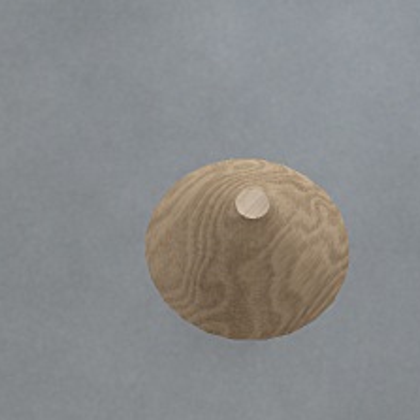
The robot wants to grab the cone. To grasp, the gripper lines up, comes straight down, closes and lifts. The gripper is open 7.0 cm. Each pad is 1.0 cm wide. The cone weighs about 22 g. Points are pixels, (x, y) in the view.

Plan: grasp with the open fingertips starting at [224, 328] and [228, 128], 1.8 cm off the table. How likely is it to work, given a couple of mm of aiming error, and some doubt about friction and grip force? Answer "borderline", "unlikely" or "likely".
unlikely
